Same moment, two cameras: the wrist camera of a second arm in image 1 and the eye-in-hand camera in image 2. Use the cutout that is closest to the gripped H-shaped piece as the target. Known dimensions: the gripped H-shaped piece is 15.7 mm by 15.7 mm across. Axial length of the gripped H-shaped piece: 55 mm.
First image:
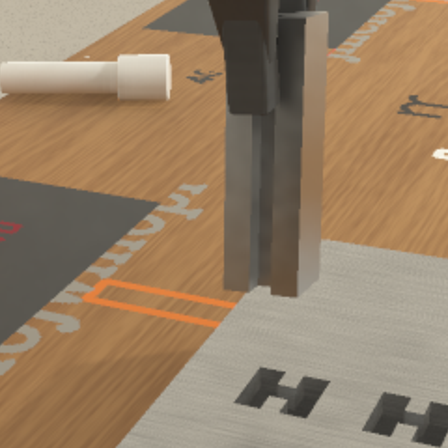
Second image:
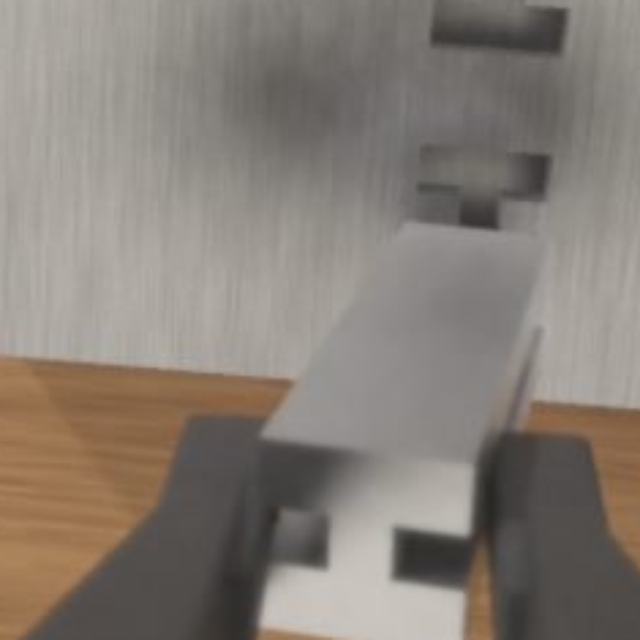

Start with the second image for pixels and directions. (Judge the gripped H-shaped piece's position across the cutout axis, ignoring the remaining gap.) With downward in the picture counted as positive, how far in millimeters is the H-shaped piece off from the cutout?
+3.2 mm

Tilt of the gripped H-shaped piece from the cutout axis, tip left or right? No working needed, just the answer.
right

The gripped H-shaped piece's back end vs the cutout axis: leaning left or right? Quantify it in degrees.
left, 10.7 degrees

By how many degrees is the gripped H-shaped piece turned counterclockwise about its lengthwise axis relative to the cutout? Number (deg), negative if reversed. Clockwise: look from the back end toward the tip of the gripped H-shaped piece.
1.8

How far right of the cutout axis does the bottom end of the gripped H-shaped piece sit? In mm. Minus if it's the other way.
-1.8

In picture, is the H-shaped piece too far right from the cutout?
No

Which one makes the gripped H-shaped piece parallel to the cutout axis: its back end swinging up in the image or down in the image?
up

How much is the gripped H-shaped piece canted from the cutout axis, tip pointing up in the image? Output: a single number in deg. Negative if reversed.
2.4
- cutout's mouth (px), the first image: (282,391)
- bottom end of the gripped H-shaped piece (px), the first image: (272,283)
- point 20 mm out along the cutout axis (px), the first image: (284,309)
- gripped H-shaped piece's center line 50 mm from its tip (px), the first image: (277,39)
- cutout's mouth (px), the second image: (480,213)
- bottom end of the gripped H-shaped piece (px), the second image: (473,298)
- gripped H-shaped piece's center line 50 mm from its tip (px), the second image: (374,517)
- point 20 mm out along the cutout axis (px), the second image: (487,258)
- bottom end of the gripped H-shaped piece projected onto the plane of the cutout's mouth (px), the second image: (465,239)
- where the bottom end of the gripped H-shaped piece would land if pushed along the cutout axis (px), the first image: (270,385)
